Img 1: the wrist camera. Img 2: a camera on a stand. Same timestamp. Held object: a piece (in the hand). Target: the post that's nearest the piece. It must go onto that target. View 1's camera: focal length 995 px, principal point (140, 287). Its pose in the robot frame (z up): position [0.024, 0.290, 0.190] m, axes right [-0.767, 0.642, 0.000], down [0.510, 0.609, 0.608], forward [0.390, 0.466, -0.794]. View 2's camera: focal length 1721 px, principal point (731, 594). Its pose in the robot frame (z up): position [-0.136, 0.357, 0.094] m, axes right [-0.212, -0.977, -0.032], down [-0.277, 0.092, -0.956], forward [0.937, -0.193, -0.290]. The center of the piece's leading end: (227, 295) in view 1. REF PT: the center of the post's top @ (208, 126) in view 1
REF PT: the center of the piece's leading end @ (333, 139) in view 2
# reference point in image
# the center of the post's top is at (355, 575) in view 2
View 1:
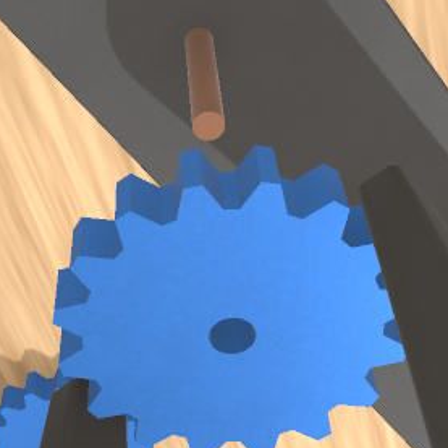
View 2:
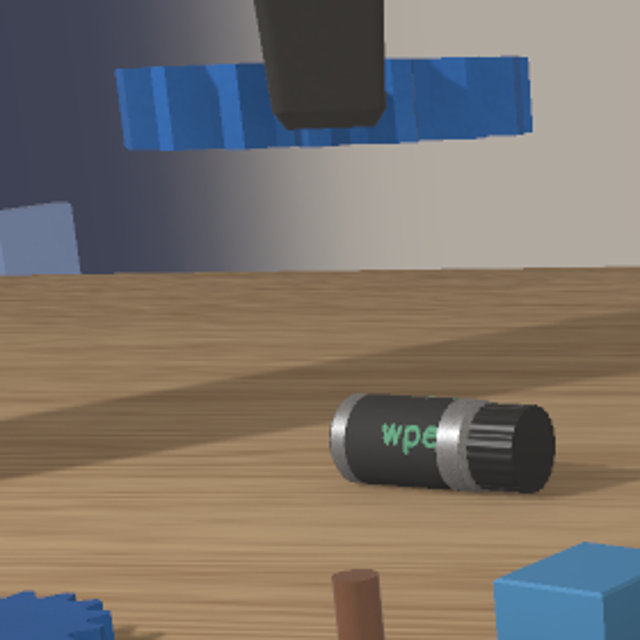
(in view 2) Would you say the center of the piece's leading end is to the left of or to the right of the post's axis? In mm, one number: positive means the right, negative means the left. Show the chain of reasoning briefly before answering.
Leading end at (333, 139), post at (355, 575)
Gap along the axis ≈ 50.6 mm
Pushed straight on, it lands at (375, 576)
Its miss has a component of 19.9 px to the right
Scale that way ≈ 8.53 px/mm
Offset = 19.9 / 8.53 = 2.3 mm
So: 2.3
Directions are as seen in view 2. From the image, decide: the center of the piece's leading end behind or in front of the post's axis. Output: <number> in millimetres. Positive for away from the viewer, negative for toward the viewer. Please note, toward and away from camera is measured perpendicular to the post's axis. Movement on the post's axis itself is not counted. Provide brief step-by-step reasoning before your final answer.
View 2: leading end at (333, 139), post at (355, 575)
View 1: leading end at (227, 295), post at (208, 126)
Let g be the gap along the axis, d the offset away from view 2's camera, and s the offset to the right in view 2
s ≈ 2.3 mm
In view 2 it looks 48.3 mm out along the axis: 0.96 g + 0.27 d = 48.3
In view 1 it looks 0.0 mm across the axis (right is positive): -0.84 d - 0.54 s = 0.0
Solving: g = 50.7 mm, d = -1.5 mm
So: -1.5
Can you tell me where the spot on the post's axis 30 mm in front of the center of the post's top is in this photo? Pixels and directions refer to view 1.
(219, 224)
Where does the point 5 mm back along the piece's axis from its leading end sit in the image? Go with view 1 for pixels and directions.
(230, 319)
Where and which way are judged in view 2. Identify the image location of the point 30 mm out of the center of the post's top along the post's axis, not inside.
(330, 325)
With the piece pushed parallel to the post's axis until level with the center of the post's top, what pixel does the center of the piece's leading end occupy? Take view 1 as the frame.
(206, 111)
